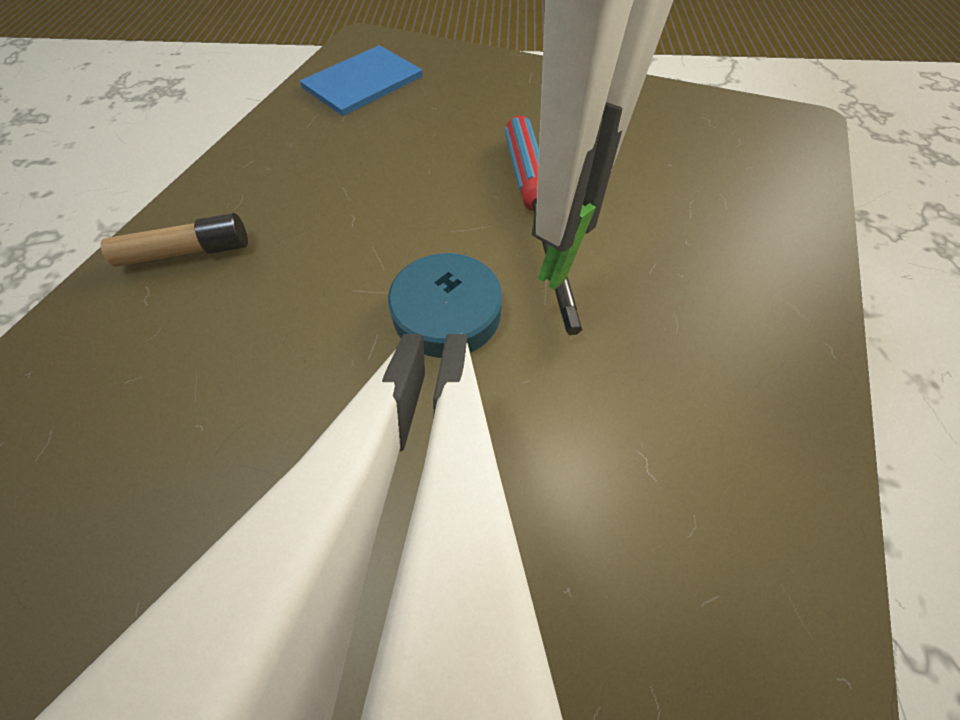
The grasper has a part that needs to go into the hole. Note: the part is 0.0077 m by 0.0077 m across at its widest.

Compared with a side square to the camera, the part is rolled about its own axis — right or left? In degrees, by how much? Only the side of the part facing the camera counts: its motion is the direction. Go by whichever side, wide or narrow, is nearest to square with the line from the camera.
22.4° left
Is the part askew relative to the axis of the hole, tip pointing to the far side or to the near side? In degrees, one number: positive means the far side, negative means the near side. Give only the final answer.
-3.0
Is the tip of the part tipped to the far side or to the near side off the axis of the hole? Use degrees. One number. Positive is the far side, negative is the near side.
-3.0
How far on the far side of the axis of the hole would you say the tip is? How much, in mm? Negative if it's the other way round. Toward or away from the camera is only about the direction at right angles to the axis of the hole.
-2.7
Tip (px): (551, 279)
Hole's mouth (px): (448, 282)
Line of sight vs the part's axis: 46.4°
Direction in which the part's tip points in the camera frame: [-0.13, 0.54, 0.83]
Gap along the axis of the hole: 7.5 mm
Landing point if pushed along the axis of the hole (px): (548, 292)
